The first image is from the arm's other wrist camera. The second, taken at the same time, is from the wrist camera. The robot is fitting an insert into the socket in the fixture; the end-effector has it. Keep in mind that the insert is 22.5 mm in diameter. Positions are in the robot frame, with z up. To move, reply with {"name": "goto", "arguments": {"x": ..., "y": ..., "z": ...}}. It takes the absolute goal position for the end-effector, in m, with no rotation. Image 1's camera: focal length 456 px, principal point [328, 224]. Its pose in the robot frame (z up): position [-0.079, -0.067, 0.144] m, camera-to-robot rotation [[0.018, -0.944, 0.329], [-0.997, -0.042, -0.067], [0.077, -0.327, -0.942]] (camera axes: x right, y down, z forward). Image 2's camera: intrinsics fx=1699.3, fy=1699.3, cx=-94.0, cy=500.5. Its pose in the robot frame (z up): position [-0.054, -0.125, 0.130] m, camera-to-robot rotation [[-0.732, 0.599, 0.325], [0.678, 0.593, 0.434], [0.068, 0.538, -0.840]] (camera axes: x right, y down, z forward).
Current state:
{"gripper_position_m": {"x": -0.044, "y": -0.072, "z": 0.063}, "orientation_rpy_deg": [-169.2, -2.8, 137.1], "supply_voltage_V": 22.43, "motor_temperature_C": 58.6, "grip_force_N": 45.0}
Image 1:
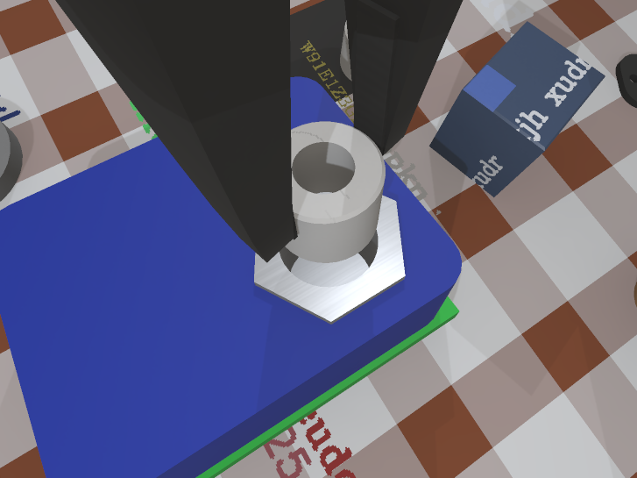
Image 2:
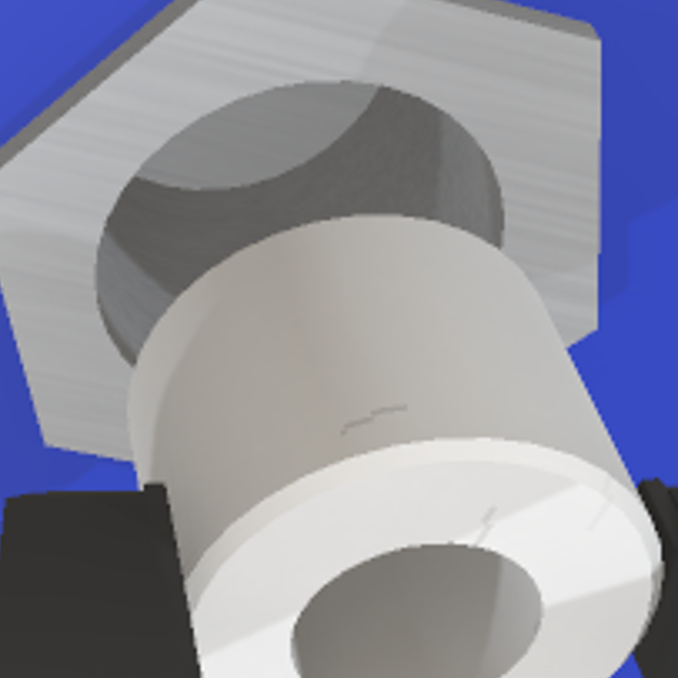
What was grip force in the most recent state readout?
45.0 N
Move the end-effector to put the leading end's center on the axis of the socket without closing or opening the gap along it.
{"name": "goto", "arguments": {"x": -0.044, "y": -0.072, "z": 0.063}}
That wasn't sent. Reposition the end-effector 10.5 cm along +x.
{"name": "goto", "arguments": {"x": 0.061, "y": -0.072, "z": 0.063}}
